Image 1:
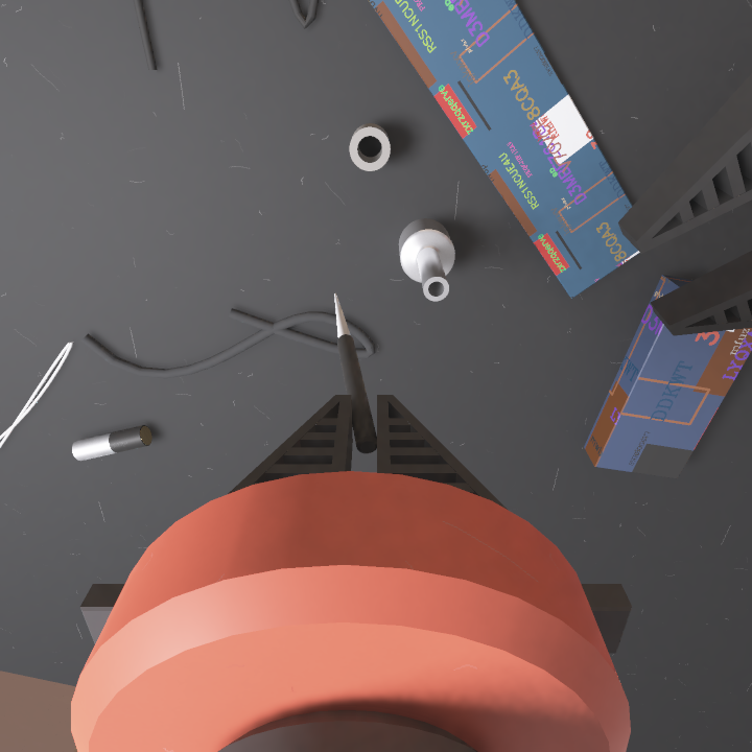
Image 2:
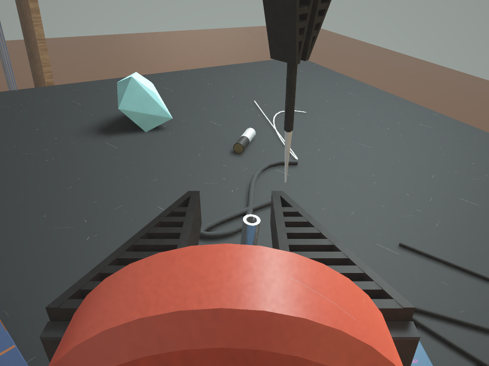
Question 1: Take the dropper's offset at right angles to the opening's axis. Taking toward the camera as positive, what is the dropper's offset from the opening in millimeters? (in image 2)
-40.5 mm

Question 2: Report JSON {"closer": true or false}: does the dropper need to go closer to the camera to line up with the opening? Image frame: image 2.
{"closer": true}

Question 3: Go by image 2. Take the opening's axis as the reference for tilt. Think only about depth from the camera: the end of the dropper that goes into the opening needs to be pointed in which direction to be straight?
Toward the camera

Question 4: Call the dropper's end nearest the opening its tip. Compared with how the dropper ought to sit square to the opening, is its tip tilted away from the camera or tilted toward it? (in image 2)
Away from the camera

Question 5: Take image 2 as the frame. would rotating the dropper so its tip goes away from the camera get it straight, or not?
no

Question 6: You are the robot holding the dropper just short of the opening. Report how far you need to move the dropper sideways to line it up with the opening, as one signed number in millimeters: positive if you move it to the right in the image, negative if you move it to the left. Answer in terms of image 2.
-19.5 mm

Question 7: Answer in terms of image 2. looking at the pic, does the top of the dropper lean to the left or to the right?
left

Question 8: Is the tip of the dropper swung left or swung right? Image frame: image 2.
It's swung right.
